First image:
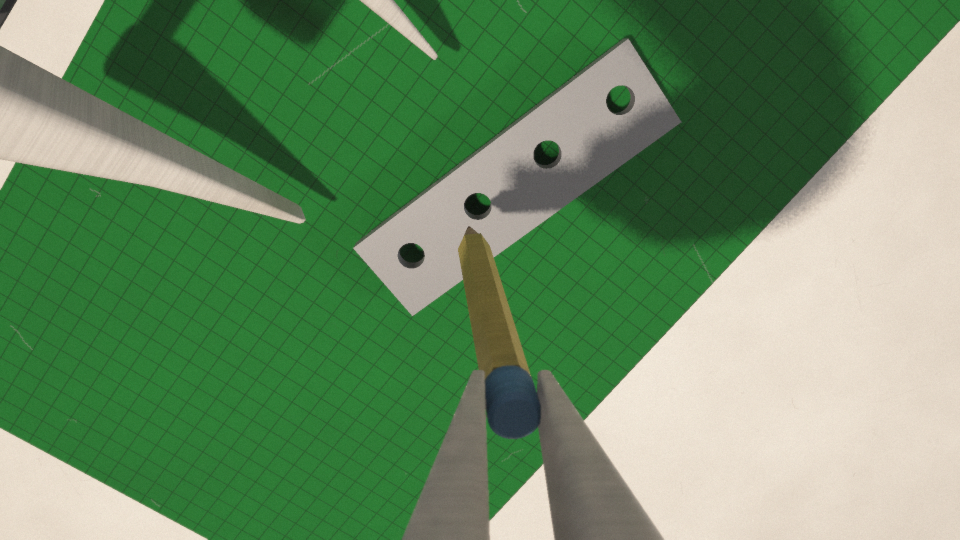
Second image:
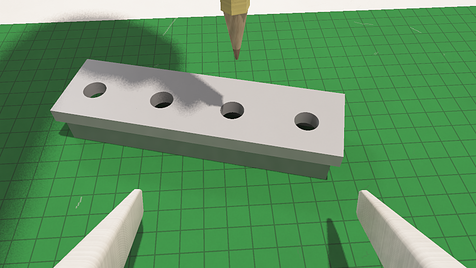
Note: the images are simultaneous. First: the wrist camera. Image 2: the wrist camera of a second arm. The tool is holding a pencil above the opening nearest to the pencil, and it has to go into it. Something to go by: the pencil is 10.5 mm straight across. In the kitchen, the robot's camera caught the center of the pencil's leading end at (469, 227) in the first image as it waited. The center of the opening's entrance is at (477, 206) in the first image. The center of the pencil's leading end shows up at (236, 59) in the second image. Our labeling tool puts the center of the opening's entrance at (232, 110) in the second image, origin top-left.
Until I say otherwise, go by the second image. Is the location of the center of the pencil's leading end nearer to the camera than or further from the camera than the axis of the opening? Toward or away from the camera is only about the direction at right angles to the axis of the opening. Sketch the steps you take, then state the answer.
The second image: leading end at (236, 59), opening at (232, 110)
The first image: leading end at (469, 227), opening at (477, 206)
Let g be the gap along the axis, d the offset away from the second image's camera, and s the offset to the right in the second image
s ≈ 2.1 mm
In the second image it looks 19.8 mm out along the axis: 0.69 g + 0.72 d - 0.01 s = 19.8
In the first image it looks -3.8 mm across the axis (right is positive): 0.69 d - 0.72 s = -3.8
Solving: g = 32.2 mm, d = -3.3 mm
So: nearer
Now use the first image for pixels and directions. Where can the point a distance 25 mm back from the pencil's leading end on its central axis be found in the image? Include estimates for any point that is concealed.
(474, 251)
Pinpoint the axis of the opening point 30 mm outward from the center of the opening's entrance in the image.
(479, 227)
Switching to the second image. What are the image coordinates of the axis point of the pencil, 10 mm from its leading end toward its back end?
(236, 36)
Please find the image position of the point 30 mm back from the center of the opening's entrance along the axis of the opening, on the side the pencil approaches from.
(231, 58)
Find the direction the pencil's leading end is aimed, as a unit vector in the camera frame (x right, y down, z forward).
[0.03, 0.69, 0.73]
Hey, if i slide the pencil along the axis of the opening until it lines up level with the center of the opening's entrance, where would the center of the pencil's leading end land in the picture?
(236, 115)
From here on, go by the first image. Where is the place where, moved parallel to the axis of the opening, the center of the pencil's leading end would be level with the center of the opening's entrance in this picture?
(468, 204)
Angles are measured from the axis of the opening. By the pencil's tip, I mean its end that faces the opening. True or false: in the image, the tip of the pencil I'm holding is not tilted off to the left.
False
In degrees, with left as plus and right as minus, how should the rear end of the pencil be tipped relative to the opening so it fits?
+3°
